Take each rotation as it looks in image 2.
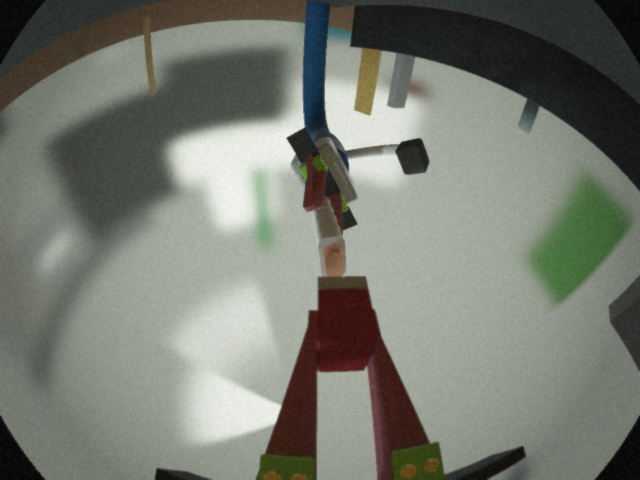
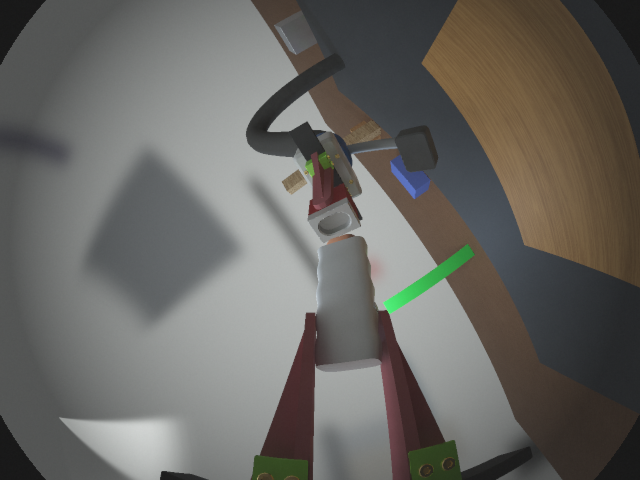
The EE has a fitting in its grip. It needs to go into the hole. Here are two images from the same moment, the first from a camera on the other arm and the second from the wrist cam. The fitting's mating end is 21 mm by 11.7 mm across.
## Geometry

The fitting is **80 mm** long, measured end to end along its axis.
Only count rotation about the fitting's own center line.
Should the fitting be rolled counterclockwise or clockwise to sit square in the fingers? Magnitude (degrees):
23 degrees clockwise
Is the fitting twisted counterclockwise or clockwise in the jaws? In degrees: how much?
23 degrees counterclockwise
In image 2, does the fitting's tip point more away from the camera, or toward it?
away
